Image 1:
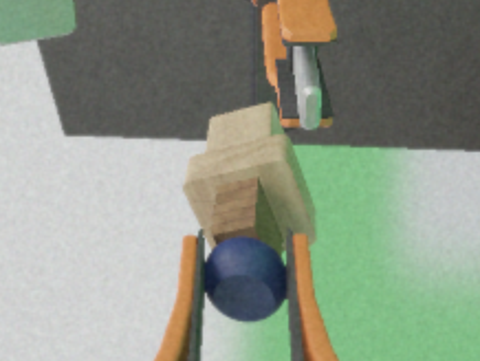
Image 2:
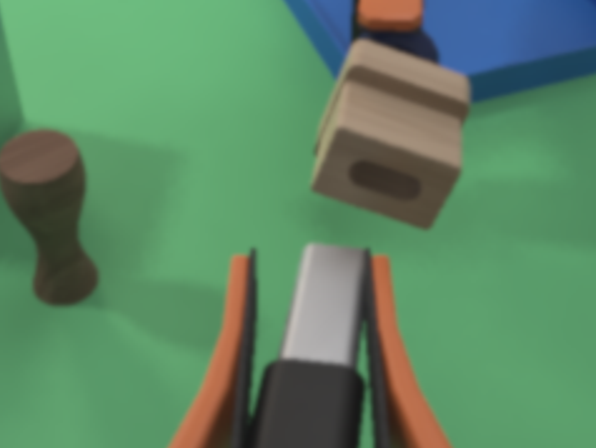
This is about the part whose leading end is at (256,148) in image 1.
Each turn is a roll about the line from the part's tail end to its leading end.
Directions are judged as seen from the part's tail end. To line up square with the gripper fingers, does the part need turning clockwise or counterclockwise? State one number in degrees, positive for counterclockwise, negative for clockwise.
-18
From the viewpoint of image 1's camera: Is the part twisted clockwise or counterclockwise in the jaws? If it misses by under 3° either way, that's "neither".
counterclockwise
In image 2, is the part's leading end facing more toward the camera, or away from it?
toward
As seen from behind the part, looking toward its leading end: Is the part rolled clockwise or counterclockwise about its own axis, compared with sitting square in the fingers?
counterclockwise
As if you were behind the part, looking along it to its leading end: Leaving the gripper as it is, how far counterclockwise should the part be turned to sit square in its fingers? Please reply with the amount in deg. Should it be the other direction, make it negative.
-18
